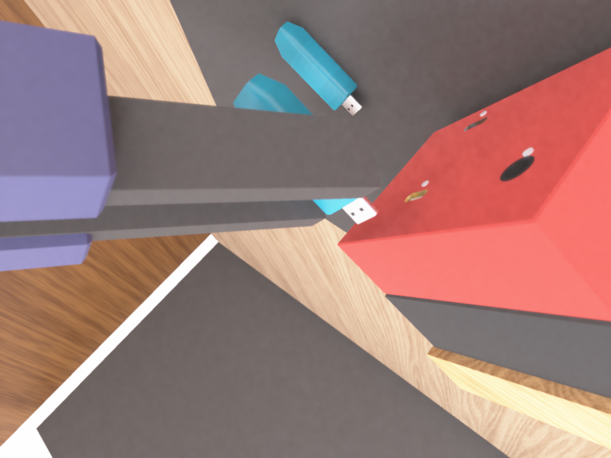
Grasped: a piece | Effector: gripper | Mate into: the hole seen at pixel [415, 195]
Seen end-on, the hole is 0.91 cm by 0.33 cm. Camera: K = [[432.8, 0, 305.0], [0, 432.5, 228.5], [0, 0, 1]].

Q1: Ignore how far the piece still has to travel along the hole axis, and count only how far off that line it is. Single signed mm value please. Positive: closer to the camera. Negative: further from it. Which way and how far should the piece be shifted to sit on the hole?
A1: -3.2
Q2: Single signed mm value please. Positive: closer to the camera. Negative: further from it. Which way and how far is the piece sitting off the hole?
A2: 3.2
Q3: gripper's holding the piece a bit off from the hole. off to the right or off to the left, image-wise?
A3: to the left
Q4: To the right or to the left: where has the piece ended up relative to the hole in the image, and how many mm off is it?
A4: To the left, 12.6 mm
